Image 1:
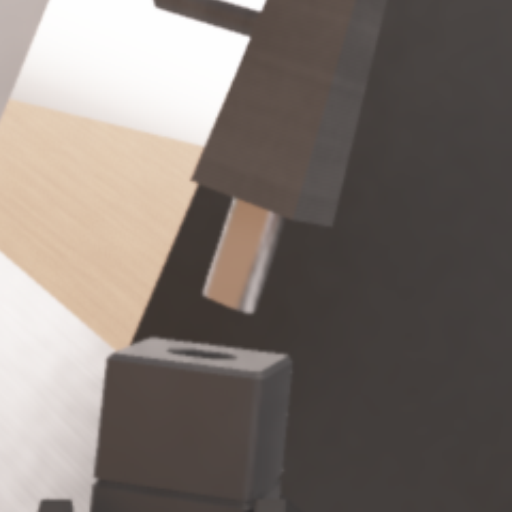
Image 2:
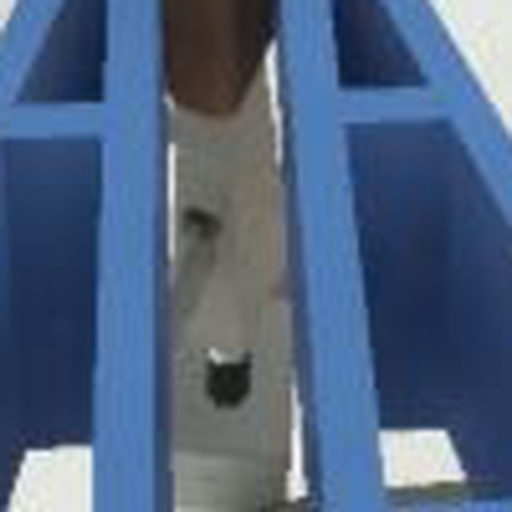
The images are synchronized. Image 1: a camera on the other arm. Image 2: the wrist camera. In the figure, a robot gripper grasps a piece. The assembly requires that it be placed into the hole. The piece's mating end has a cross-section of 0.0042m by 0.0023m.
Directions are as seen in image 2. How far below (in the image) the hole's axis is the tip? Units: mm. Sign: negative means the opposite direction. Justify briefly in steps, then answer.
Tip at (232, 338), hole at (228, 372)
Gap along the axis ≈ 3.7 mm
Pushed straight in, it lands at (232, 350)
Its miss has a component of 22.1 px toward the top of the picture
Scale that way ≈ 14.42 px/mm
Offset = 22.1 / 14.42 = 1.5 mm
=> -1.5
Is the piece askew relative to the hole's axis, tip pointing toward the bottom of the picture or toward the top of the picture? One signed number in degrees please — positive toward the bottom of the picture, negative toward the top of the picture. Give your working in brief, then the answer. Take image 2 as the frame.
Tip at (232, 338)
30 mm back along its center line: (223, 118)
If it were straight, that would be at (225, 220)
The difference has a component of 105.6 px toward the top of the picture
At about 16.22 px/mm, that's 105.6 / 16.22 = 6.5 mm
Its rear end leans asin(6.5 / 30) = 13° that way, so its tip points toward the bottom of the picture
=> 13
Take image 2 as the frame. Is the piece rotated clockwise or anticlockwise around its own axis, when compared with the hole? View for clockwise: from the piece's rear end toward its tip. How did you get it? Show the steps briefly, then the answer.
Across its tip, its midline runs from (217, 332) to (247, 344)
Matched to the hole, that would run from (215, 337) to (248, 339)
So it's rolled about 19° clockwise
=> Clockwise
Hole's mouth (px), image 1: (202, 354)
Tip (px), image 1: (228, 303)
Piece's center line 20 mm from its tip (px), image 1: (316, 32)
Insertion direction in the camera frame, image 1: [-0.09, 0.99, -0.10]
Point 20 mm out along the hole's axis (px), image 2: (224, 303)
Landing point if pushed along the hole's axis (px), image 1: (223, 357)
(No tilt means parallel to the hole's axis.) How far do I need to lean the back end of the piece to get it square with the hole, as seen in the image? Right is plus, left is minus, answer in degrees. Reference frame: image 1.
-12°
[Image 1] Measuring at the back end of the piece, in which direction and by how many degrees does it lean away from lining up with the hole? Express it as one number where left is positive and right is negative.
-12°
